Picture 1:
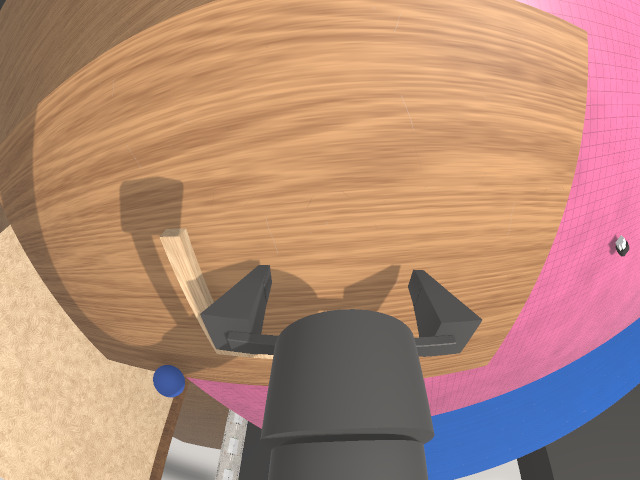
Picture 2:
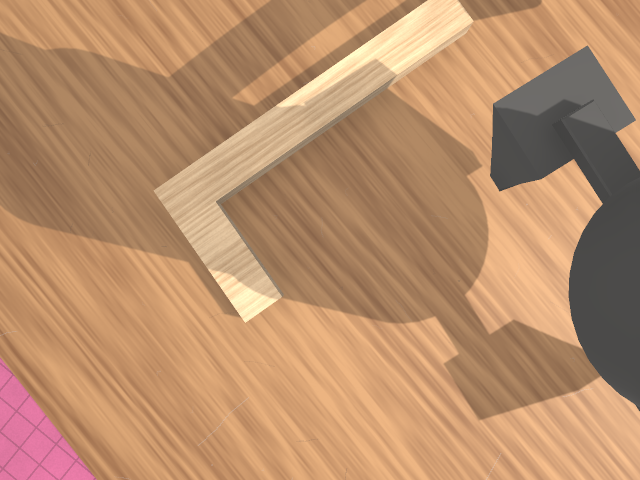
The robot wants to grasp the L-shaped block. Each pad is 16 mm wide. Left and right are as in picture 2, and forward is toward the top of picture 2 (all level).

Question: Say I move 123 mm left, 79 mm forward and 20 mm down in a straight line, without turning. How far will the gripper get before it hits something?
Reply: About 59 mm
